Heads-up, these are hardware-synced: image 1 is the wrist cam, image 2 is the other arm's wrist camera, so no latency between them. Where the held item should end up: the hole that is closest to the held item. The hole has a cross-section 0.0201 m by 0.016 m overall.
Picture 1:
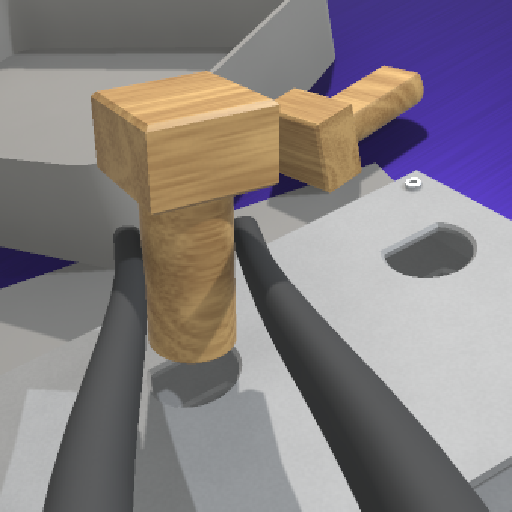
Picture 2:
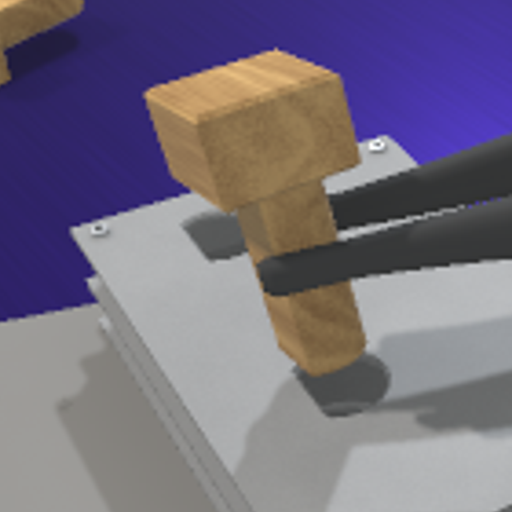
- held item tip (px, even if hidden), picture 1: (192, 339)
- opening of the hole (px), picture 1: (193, 370)
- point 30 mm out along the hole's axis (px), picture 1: (159, 265)
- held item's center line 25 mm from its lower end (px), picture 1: (187, 239)
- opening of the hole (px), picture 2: (338, 382)
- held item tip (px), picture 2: (320, 355)
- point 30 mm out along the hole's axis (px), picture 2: (319, 261)
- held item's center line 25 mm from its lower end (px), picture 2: (286, 242)
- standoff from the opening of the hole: 6 mm
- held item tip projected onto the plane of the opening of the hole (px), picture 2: (324, 379)
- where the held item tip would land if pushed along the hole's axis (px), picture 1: (198, 360)

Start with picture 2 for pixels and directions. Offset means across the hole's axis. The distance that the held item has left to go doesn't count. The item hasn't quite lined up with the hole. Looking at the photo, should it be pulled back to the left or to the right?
It should be pulled back to the right.

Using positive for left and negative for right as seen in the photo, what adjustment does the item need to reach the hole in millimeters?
-3 mm

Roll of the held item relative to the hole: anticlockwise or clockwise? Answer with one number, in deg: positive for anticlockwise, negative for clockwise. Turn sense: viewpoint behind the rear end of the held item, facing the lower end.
2

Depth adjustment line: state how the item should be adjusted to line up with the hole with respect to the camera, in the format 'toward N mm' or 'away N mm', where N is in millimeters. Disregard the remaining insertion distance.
toward 2 mm

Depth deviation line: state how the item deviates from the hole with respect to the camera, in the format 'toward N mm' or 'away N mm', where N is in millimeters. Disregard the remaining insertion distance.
away 2 mm

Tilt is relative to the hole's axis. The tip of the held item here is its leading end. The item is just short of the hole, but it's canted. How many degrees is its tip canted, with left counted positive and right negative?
-7°

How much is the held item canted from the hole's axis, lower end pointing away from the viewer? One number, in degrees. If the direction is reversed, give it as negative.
-12
